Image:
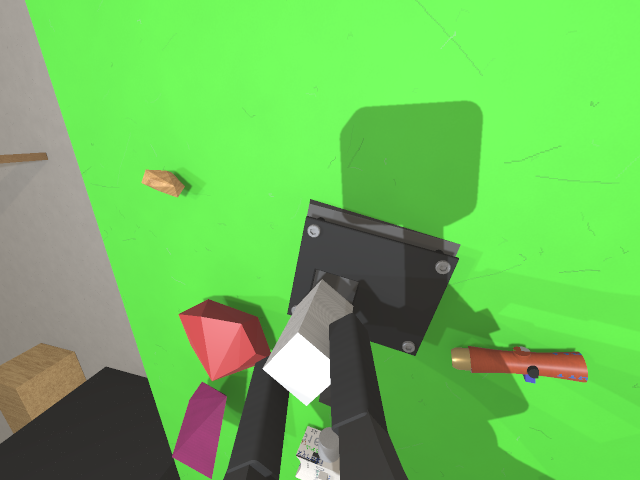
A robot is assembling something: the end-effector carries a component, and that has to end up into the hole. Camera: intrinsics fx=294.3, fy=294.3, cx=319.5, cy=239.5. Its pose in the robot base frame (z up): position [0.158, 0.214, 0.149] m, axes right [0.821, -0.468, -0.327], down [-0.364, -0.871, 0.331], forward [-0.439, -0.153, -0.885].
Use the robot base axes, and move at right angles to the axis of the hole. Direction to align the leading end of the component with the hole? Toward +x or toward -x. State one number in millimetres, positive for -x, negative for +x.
-2

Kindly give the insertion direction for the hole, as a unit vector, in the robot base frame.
[-0.08, 0.07, -0.99]

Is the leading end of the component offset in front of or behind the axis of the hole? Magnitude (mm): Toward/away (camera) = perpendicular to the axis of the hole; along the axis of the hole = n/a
1 mm behind

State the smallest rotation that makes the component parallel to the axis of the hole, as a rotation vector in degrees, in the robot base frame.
[5, -7, -1]

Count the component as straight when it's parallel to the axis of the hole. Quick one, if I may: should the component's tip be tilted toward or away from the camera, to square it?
Toward

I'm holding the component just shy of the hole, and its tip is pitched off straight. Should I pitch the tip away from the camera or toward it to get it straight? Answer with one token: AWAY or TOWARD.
TOWARD

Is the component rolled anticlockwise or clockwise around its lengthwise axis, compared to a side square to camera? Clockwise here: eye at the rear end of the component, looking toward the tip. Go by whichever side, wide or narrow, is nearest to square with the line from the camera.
clockwise

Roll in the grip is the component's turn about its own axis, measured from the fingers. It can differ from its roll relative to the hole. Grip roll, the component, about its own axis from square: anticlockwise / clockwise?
anticlockwise

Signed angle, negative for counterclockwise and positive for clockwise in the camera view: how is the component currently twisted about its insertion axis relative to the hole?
26°

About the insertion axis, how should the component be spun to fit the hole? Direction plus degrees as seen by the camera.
CCW 26°

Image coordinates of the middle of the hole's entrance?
x=332, y=294

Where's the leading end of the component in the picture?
x=324, y=306

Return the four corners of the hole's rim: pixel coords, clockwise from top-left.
x=315, y=269, x=358, y=282, x=347, y=318, x=307, y=305

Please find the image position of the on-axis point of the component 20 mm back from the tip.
x=317, y=326

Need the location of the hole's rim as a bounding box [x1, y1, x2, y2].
[307, 269, 358, 318]

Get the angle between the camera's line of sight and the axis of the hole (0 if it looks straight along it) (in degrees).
34

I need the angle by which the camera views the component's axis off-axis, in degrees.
28

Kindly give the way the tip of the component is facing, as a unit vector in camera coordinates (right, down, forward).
[0.17, -0.23, 0.96]

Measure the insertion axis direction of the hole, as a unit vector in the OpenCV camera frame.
[0.23, -0.36, 0.90]

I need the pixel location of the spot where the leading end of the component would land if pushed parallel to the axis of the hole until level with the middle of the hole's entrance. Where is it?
x=328, y=295
